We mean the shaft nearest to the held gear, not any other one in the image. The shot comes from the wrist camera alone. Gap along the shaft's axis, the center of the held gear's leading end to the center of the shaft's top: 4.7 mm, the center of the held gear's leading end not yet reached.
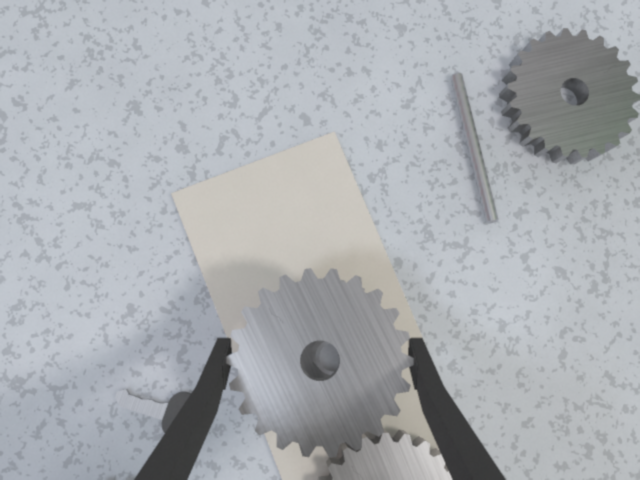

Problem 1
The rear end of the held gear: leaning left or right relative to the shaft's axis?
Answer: Left
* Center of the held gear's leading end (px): (319, 358)
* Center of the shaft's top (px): (333, 357)
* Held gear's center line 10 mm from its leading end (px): (319, 360)
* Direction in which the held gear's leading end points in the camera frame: [0.00, 0.14, 0.99]
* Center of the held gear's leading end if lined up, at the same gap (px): (334, 357)
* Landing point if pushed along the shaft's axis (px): (319, 358)
